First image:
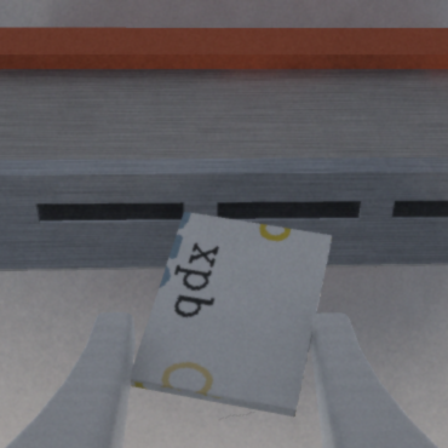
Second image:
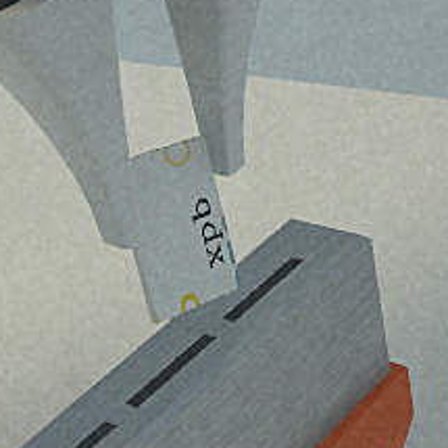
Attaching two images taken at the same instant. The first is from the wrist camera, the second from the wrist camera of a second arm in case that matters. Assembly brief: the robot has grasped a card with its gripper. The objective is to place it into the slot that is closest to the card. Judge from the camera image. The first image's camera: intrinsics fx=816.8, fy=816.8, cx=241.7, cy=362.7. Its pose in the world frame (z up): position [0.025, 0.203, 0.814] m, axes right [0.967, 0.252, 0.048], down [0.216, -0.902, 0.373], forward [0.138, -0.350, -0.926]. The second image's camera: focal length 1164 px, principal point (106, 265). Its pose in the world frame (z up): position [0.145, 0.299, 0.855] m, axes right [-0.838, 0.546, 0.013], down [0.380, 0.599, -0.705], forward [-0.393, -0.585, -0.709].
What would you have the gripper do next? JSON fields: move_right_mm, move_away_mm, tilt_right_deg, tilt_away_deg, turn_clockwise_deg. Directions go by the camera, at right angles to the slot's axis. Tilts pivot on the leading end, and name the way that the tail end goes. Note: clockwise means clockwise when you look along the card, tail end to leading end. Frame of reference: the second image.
{"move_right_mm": -8.5, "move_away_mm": -0.4, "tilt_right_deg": 0, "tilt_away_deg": -23, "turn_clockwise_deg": 0}
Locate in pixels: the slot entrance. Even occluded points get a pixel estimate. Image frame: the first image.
(289, 211)
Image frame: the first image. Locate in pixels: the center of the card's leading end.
(257, 226)
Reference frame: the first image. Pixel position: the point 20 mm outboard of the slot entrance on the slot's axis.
(300, 277)
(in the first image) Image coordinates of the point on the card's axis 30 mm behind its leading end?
(214, 386)
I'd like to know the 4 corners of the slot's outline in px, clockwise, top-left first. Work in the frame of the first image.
(217, 203), (361, 202), (358, 218), (218, 219)
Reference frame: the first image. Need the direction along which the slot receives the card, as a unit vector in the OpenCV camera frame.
[-0.05, -0.67, 0.74]
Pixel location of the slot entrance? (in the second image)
(171, 368)
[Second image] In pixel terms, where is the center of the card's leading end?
(198, 304)
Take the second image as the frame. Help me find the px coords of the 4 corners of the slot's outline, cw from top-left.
(124, 402), (203, 333), (215, 337), (136, 407)
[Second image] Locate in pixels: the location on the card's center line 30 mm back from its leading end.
(160, 158)
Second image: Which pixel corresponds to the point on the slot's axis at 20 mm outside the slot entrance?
(150, 289)
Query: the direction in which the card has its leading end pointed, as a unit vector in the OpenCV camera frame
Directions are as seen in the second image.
[0.26, 0.96, 0.14]
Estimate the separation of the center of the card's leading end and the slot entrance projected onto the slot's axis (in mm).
13.4 mm
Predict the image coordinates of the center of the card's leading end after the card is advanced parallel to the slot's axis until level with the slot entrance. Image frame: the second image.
(211, 357)
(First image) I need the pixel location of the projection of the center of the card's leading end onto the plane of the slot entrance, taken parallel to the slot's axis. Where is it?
(252, 184)
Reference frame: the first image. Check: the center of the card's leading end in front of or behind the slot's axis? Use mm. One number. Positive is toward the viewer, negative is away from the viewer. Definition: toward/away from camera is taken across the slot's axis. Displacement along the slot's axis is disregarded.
+6.3
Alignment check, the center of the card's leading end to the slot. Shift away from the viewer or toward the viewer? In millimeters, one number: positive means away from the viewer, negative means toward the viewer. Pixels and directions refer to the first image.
+6.3
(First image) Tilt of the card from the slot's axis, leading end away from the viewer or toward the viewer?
Toward
